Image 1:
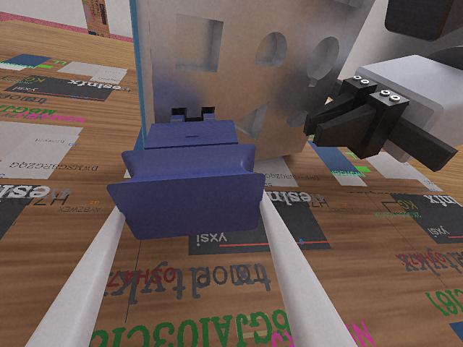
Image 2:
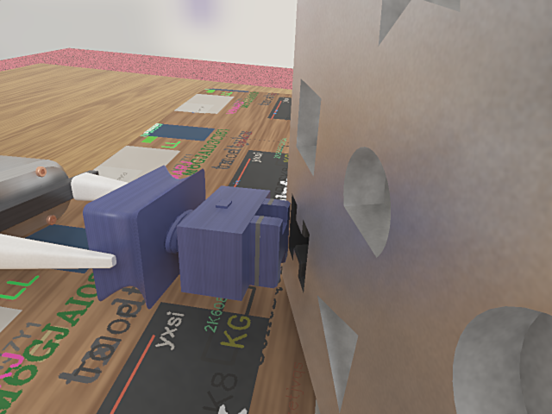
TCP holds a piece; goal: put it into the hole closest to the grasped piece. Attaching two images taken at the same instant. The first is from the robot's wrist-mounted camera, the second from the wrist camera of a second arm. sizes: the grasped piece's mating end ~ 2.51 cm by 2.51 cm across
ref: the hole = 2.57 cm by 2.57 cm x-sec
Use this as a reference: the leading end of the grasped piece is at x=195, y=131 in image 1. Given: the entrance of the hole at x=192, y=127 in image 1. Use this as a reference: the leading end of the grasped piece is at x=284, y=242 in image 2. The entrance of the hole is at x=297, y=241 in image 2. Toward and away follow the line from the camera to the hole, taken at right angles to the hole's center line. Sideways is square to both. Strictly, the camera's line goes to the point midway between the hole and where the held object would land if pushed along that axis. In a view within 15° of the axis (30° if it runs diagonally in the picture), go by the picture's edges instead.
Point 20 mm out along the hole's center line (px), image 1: x=204, y=144
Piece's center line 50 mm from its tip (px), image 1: x=194, y=190
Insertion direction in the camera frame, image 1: [-0.46, -0.63, 0.63]
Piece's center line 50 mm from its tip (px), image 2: x=162, y=228
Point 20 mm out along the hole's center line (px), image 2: x=245, y=246
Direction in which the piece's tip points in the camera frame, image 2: [0.98, 0.10, -0.16]
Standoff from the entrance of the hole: 5.3 mm
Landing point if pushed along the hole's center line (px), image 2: x=297, y=241
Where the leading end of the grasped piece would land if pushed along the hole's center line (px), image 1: x=192, y=127
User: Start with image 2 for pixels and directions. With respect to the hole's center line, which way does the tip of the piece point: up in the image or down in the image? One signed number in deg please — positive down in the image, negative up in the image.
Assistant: 11.6
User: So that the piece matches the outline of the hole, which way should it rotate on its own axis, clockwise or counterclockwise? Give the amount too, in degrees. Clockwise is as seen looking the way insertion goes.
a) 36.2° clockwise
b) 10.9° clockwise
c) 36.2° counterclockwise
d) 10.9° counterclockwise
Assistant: b
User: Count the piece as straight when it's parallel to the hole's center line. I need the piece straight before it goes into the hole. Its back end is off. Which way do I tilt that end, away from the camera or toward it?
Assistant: Toward the camera.
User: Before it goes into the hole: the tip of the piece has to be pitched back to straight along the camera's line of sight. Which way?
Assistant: Away from the lens
